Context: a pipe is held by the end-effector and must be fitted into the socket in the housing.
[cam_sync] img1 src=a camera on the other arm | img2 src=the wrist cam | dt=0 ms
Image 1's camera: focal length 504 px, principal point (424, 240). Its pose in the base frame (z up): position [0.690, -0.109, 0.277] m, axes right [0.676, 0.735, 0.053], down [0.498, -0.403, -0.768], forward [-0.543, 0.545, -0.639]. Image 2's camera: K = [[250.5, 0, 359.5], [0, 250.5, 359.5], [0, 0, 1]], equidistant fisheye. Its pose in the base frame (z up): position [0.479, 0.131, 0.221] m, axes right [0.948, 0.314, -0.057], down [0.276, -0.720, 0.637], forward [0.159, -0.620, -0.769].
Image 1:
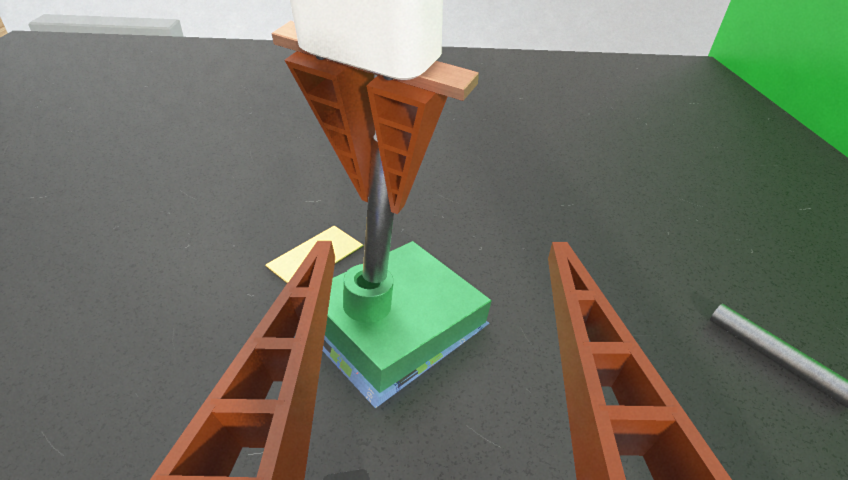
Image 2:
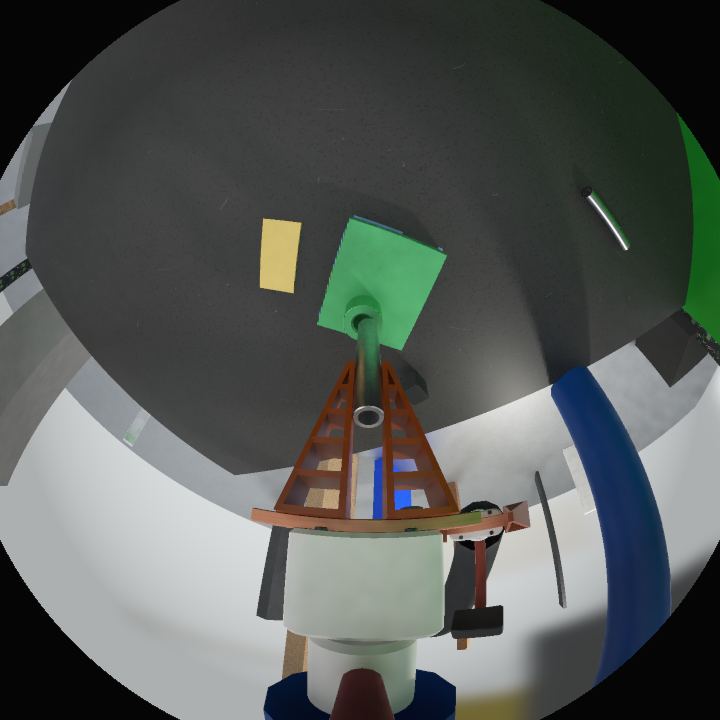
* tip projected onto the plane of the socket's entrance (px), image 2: (368, 323)
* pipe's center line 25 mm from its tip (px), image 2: (368, 343)
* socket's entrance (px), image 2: (362, 324)
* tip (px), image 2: (367, 327)
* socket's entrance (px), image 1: (368, 279)
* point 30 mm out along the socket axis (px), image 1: (371, 241)
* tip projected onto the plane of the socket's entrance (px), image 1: (374, 281)
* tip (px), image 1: (374, 274)
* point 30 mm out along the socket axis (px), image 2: (361, 343)
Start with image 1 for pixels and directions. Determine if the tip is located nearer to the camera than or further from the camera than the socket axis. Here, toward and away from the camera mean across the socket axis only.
nearer
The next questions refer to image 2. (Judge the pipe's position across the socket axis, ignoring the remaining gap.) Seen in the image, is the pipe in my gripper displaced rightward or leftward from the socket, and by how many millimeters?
Rightward, 4.1 mm
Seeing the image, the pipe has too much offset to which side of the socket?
The right
